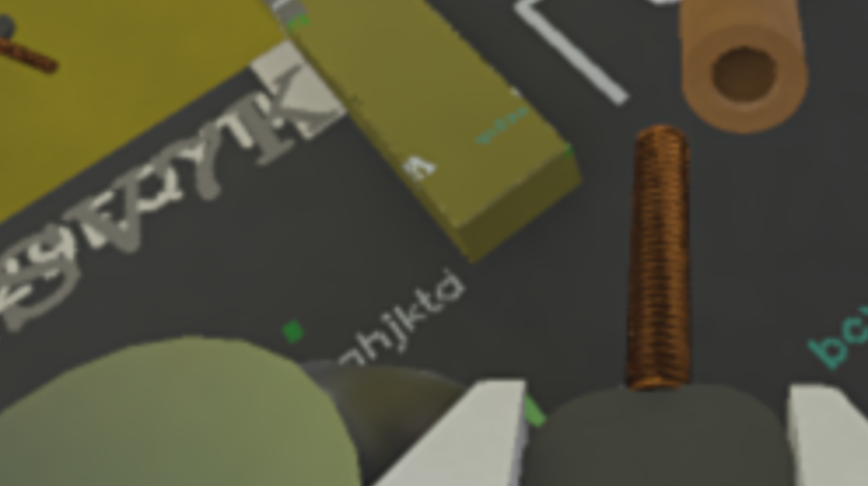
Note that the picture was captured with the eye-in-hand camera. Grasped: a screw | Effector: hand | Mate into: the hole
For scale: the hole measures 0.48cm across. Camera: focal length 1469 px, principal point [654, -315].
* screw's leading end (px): [661, 144]
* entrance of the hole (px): [744, 78]
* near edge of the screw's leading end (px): [660, 123]
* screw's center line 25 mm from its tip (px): [656, 461]
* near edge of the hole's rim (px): [743, 50]
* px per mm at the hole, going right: 13.4
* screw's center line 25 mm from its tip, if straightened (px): [658, 422]
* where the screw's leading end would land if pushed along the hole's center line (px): [662, 92]
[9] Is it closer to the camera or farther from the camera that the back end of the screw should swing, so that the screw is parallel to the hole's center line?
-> closer
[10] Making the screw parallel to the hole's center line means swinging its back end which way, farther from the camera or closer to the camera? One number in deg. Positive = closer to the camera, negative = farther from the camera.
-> +7
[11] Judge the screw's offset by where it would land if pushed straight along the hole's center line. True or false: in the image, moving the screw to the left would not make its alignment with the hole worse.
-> False
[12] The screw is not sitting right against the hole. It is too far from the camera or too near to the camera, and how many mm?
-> Too far from the camera, by 1.0 mm.
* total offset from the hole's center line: 6.3 mm
